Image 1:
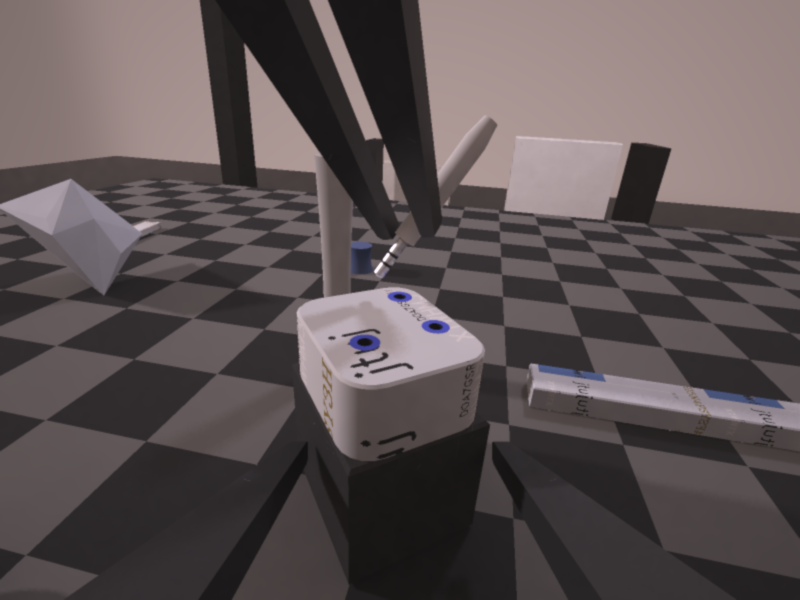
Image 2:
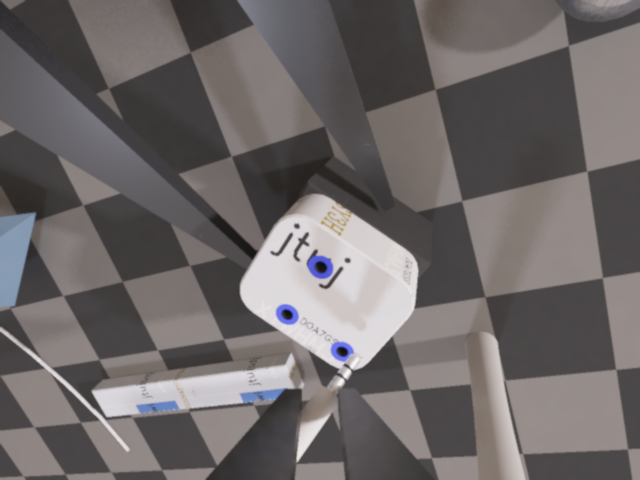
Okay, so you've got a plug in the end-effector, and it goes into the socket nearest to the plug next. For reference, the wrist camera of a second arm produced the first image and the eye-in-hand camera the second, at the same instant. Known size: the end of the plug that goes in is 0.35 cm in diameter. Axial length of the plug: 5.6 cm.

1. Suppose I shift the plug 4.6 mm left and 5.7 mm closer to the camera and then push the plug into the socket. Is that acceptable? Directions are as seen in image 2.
Not yet. That move goes the wrong way. Swing the plug's tail end 18° right and 29° closer to the camera, pivoting on its tip. Move the plug 4.6 mm left and 5.7 mm farther from the camera. Then slide it straight in.
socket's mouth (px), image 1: [399, 296]
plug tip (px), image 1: [377, 275]
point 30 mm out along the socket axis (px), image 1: [404, 203]
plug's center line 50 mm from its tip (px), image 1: [478, 137]
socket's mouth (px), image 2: [342, 351]
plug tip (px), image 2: [356, 356]
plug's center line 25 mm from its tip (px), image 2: [306, 426]
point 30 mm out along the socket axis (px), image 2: [320, 420]
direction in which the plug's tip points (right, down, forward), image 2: [0.59, -0.63, 0.50]
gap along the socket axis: 7.4 mm
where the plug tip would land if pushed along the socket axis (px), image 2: [360, 342]
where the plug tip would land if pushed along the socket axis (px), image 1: [377, 297]
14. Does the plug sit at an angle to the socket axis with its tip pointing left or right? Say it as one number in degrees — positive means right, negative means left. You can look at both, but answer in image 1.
-33
